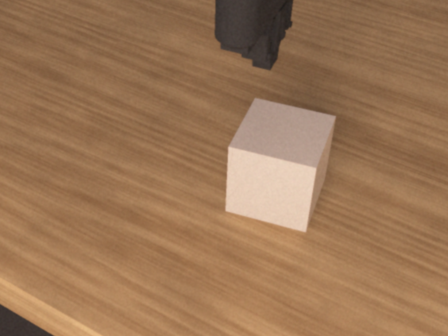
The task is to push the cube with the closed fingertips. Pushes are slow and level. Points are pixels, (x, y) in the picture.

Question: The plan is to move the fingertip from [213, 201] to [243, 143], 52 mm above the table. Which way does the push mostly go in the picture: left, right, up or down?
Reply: up

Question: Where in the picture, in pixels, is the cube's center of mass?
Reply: [280, 164]

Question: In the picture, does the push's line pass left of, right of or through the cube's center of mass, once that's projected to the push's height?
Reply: Left of it

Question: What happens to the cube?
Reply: It slides, and turns clockwise by about 25° (seen from above).
